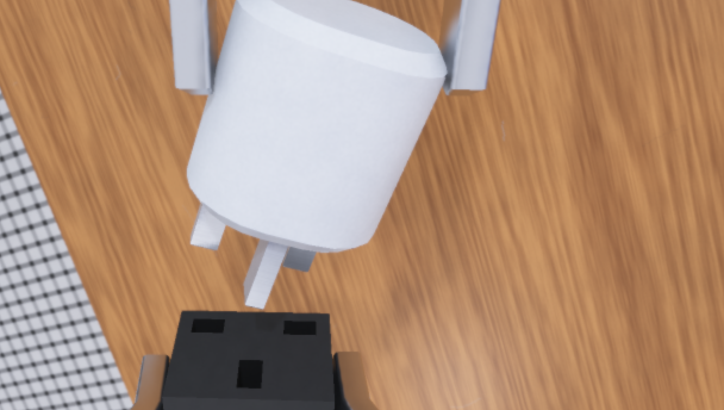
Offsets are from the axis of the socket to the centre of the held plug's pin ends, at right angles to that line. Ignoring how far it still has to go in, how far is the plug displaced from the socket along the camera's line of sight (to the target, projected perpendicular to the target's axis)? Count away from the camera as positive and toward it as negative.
+4.5 mm

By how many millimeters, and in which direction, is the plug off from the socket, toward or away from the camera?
4.5 mm away from the camera

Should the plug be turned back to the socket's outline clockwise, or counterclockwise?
clockwise

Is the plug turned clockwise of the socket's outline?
No.

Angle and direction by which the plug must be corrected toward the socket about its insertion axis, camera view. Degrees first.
6° clockwise

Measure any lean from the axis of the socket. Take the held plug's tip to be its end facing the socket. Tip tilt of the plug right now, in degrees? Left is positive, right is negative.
+18°

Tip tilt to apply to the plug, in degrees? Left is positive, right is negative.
-18°
